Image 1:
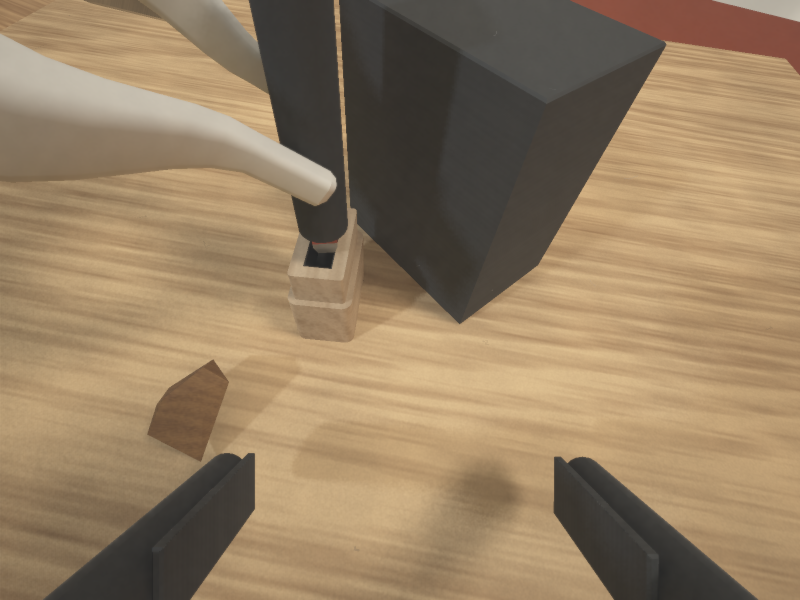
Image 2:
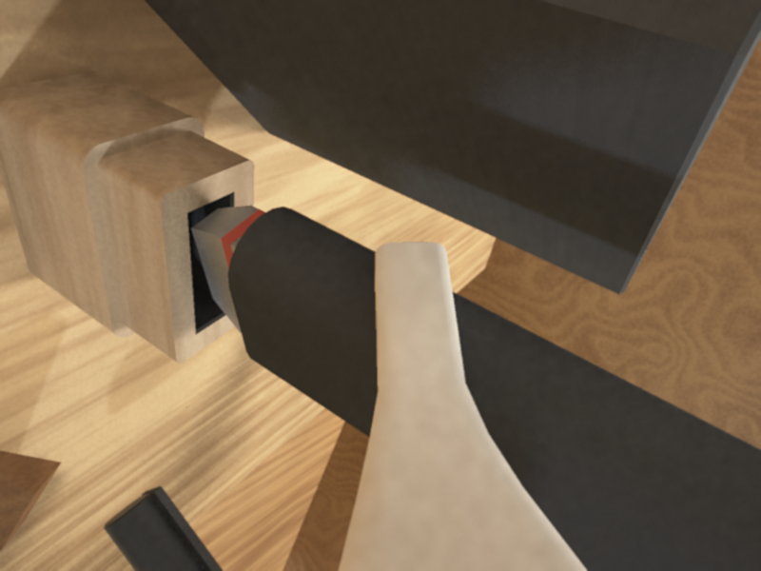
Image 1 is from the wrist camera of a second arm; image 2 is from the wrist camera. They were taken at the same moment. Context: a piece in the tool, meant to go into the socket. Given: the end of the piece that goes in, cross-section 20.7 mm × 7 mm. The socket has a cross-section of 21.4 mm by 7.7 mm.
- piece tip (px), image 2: [215, 255]

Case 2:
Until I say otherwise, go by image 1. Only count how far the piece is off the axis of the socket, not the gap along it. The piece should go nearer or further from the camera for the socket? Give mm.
Nearer, 1.8 mm.

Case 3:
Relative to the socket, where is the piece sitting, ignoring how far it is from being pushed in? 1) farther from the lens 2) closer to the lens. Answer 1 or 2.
1
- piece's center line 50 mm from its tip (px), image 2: [525, 439]
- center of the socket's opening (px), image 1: [324, 239]
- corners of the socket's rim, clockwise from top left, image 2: [189, 214], [232, 195], [233, 308], [197, 331]

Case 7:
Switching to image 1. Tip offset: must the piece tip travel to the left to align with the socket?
yes
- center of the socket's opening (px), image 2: [214, 266]

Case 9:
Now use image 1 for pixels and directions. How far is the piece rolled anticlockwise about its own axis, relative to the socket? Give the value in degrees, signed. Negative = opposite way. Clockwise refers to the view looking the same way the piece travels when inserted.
13

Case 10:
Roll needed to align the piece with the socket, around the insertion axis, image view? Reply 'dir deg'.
cw 13
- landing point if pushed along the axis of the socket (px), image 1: [326, 235]
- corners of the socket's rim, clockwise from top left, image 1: [318, 214], [342, 216], [330, 267], [304, 265]
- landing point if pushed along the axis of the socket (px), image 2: [214, 255]
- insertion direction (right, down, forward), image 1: [-0.07, 0.55, 0.83]
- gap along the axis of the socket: 0.1 mm
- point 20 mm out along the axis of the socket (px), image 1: [317, 188]
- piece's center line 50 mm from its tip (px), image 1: [303, 65]
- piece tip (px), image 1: [325, 234]
